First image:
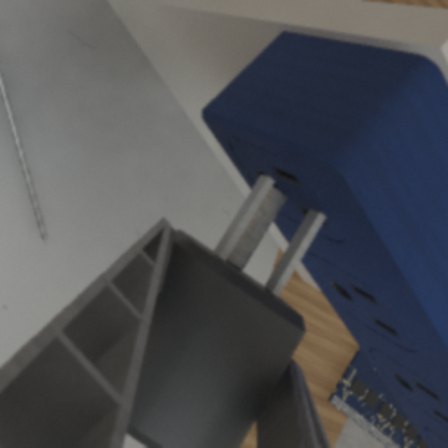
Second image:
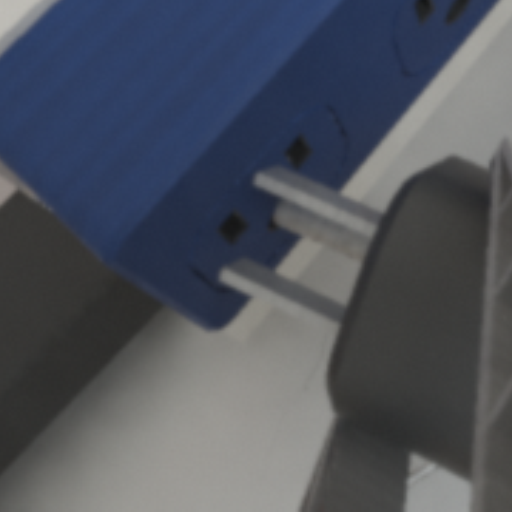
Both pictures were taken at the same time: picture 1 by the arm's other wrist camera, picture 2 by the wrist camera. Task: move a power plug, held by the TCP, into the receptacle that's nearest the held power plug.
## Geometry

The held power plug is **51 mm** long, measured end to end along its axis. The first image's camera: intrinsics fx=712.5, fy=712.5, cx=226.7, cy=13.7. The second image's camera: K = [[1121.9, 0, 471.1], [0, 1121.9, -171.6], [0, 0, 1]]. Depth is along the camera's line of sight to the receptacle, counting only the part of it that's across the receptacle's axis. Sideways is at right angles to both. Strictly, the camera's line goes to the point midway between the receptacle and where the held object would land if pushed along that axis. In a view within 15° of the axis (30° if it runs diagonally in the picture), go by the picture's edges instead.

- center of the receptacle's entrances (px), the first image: (284, 189)
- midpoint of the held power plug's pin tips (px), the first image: (286, 192)
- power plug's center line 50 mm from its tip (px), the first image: (150, 414)
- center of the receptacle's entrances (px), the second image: (275, 200)
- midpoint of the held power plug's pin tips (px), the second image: (263, 213)
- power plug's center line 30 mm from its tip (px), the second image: (466, 307)
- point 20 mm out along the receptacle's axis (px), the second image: (382, 293)
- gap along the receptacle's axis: 1.4 mm
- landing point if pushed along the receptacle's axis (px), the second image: (255, 206)
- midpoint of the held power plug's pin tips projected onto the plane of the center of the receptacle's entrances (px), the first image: (291, 187)
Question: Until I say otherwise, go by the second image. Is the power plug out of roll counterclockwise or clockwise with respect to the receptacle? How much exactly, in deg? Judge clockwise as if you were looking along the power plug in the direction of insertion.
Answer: counterclockwise, 26°
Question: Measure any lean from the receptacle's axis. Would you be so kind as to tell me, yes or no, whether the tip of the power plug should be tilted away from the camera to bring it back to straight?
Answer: Yes
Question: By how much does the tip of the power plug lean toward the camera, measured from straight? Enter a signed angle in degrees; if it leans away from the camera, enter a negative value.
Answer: 2°
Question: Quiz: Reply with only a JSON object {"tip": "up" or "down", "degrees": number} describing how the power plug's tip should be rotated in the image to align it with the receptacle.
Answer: {"tip": "up", "degrees": 15}
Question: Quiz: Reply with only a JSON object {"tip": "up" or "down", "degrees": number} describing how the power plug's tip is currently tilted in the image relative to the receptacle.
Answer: {"tip": "down", "degrees": 15}
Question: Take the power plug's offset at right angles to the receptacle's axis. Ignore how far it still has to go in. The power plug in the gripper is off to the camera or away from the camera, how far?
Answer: To the camera, 4.3 mm.
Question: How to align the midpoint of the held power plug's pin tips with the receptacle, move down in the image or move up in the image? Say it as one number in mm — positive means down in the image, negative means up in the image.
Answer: -2.3
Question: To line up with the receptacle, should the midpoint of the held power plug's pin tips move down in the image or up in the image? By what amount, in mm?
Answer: up, 2.3 mm
